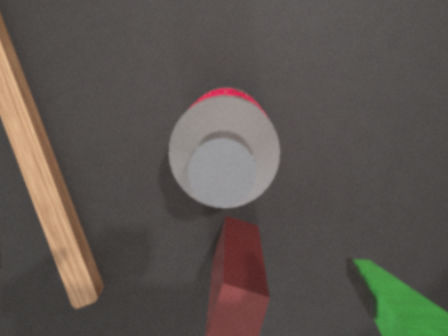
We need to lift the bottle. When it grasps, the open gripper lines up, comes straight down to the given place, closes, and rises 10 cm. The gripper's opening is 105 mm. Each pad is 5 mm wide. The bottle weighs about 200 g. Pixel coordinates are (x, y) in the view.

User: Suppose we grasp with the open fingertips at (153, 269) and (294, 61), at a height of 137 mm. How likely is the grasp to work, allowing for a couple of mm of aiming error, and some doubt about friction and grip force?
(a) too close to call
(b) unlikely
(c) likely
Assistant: c
